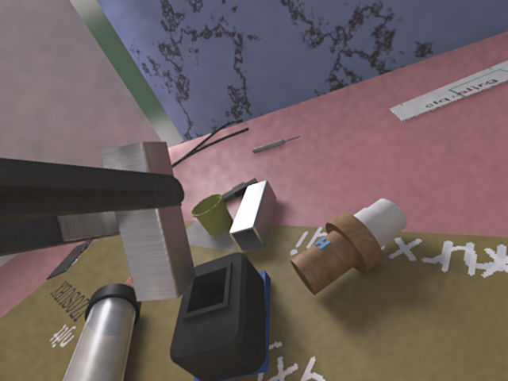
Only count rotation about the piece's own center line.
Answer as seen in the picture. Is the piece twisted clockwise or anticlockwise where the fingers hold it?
anticlockwise
